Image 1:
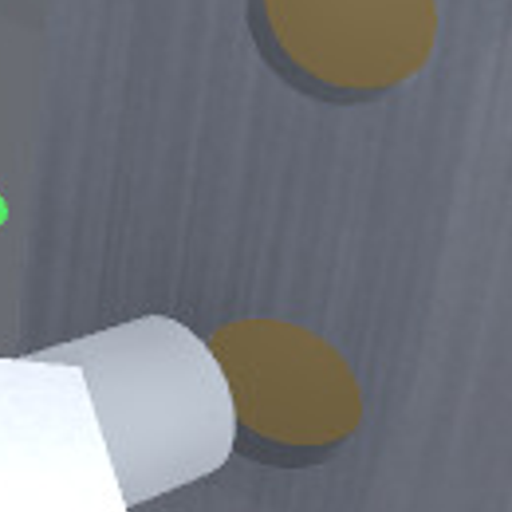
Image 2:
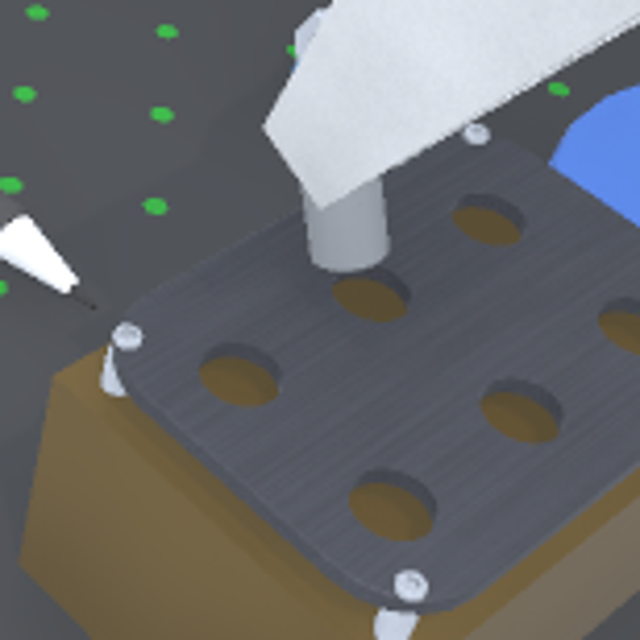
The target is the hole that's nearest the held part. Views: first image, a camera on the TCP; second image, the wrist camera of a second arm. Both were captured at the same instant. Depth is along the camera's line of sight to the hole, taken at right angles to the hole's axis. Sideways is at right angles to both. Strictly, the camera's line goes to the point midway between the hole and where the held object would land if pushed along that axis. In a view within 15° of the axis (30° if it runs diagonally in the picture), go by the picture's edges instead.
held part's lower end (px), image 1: [179, 394]
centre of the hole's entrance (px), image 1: [274, 395]
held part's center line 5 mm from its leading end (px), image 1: [122, 415]
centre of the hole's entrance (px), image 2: [371, 292]
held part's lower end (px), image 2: [350, 255]
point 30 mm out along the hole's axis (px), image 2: [421, 149]
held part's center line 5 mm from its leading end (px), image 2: [346, 227]
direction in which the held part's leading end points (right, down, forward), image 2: [0.19, 0.90, 0.40]
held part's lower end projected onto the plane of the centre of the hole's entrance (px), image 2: [345, 271]
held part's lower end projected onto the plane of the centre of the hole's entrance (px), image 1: [199, 371]
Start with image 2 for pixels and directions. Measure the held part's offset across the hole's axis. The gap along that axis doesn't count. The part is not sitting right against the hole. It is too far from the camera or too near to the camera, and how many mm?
Too far from the camera, by 3 mm.
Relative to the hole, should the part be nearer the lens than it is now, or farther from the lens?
Nearer
